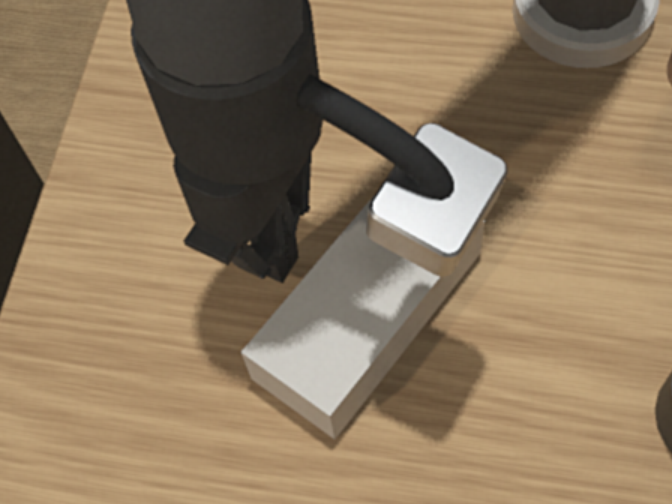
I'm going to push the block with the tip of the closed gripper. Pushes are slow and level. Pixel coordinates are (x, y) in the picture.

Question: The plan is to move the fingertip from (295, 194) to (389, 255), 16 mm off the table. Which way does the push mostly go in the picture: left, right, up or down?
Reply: right

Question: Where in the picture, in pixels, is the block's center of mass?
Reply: (367, 299)

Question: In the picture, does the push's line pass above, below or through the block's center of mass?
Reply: Above it

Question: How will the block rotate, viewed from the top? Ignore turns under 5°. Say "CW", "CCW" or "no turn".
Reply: CW
